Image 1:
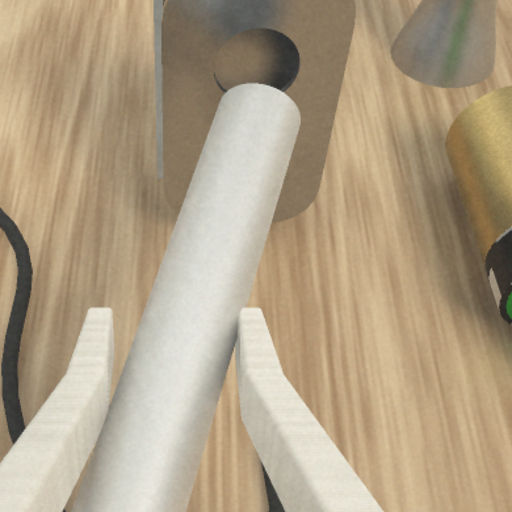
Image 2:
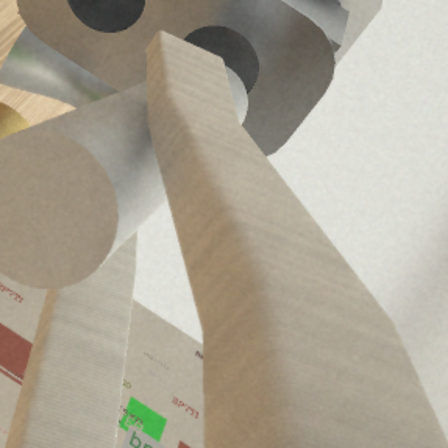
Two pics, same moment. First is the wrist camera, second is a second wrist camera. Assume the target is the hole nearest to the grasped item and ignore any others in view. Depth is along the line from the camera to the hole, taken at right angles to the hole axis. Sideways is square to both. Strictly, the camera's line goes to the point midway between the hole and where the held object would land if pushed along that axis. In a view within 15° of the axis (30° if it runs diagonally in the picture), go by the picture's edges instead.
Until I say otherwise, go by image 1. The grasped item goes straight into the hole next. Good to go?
Not yet. Swing the grasped item's back end 18° right and 6° towards the camera, pivoting on its tip. Move the grasped item 1.8 mm away from the camera. Then guide it straight in.
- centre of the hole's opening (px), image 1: (256, 67)
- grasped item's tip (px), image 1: (259, 115)
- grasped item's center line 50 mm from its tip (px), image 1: (194, 312)
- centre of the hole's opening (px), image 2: (216, 65)
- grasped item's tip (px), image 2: (206, 102)
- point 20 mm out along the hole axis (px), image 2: (197, 101)
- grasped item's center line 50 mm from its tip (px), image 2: (149, 138)
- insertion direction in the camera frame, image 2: [0.31, -0.45, 0.84]
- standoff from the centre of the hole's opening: 19.3 mm
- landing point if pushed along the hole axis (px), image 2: (224, 66)
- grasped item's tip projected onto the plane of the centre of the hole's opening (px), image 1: (254, 60)
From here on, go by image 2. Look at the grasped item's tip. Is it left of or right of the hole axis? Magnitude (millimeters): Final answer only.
right, 1.7 mm
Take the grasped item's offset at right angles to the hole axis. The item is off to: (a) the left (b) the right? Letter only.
b
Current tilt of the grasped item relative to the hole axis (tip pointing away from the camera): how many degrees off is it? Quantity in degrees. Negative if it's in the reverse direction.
18
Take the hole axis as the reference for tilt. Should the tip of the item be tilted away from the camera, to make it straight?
No
